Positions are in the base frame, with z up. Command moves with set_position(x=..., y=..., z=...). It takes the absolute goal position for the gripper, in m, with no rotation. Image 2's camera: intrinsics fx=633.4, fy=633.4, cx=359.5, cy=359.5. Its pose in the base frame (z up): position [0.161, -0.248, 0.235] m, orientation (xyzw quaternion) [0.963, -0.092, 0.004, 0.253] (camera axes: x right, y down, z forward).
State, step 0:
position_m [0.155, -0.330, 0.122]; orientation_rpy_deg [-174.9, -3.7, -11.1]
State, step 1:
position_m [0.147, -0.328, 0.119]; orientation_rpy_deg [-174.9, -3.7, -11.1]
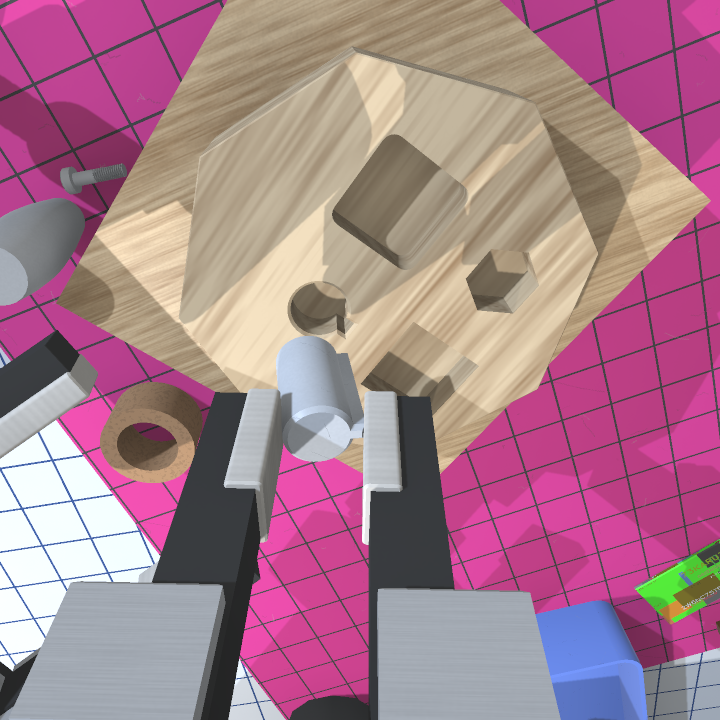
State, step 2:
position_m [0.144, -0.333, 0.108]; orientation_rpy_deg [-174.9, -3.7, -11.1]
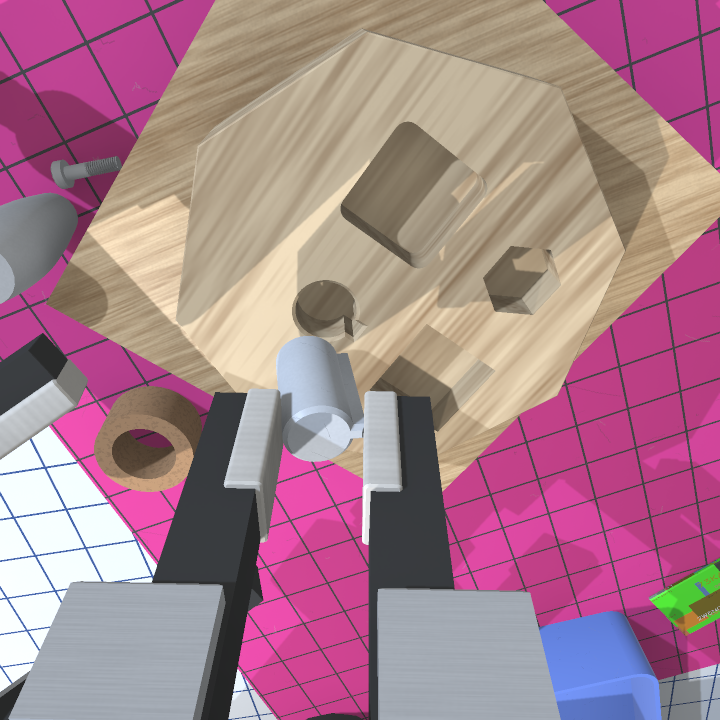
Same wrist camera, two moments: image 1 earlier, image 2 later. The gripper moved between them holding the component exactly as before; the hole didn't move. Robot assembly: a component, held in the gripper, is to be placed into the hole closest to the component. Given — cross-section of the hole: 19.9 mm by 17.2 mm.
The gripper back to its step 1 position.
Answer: set_position(x=0.147, y=-0.328, z=0.119)
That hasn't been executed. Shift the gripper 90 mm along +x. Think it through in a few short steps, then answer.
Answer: Now at [0.144, -0.333, 0.108]
Move by [0.090, 0.000, 0.000]
x: 0.144 + 0.090 = 0.234
y: -0.333 + 0.000 = -0.333
z: 0.108 + 0.000 = 0.108
Answer: set_position(x=0.234, y=-0.333, z=0.108)
